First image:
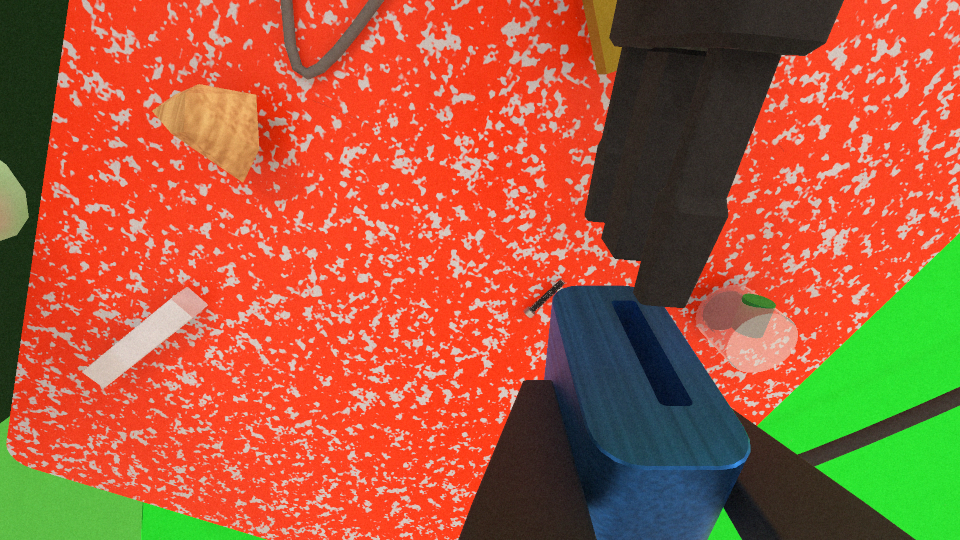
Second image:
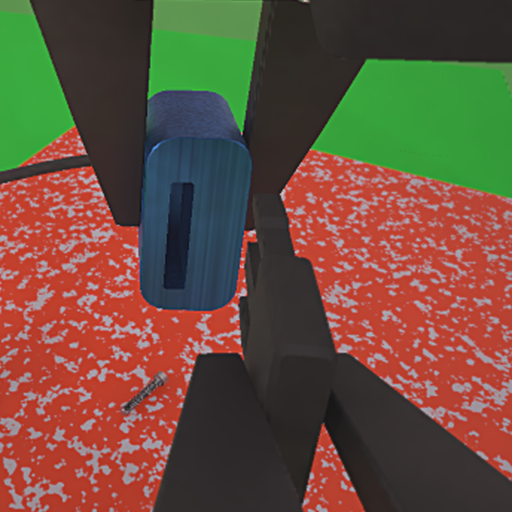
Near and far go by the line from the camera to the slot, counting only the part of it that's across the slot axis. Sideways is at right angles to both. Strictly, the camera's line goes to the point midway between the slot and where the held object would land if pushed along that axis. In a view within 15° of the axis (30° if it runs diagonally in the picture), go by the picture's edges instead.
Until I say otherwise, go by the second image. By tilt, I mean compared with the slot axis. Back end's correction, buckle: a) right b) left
a
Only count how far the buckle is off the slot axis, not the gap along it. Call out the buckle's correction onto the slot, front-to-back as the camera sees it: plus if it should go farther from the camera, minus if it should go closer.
+10 mm
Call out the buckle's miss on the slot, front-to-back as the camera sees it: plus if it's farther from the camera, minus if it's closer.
-10 mm
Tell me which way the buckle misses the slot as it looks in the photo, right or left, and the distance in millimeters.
Right, 18 millimeters
